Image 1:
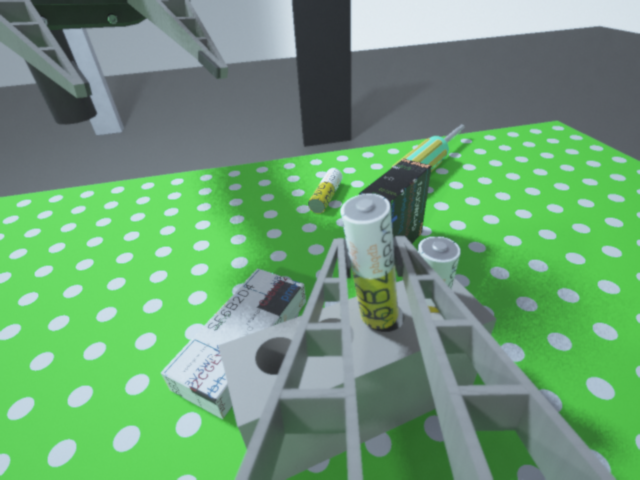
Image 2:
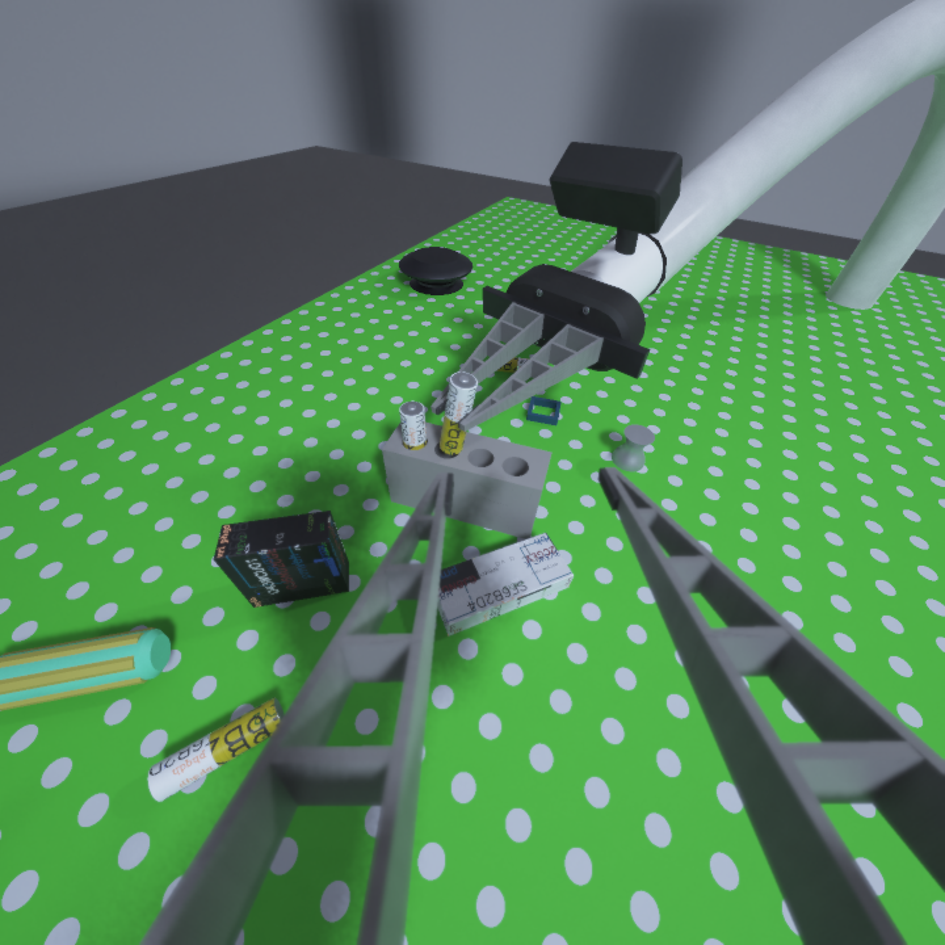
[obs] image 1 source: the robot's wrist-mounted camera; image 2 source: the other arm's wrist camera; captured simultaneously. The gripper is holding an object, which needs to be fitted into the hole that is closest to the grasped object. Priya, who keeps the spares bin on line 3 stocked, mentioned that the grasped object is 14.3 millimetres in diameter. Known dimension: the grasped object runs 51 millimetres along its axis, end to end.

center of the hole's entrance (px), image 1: (383, 315)
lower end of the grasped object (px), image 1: (379, 313)
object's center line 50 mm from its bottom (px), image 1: (365, 207)
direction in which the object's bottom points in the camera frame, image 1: [0.18, 0.75, 0.64]
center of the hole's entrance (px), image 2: (447, 449)
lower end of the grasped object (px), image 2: (451, 446)
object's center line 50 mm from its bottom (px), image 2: (464, 380)
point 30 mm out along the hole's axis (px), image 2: (447, 410)
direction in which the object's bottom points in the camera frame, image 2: [-0.17, 0.63, 0.76]
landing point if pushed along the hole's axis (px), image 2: (451, 449)
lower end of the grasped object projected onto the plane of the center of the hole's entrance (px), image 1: (379, 318)
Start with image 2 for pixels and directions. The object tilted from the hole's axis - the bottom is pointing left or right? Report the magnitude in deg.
left, 7°
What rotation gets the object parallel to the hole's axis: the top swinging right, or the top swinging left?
left
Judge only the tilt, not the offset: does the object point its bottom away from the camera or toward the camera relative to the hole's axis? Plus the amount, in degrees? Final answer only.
away, 3°
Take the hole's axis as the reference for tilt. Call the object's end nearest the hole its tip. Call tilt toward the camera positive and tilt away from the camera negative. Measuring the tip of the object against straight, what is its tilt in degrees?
-3°
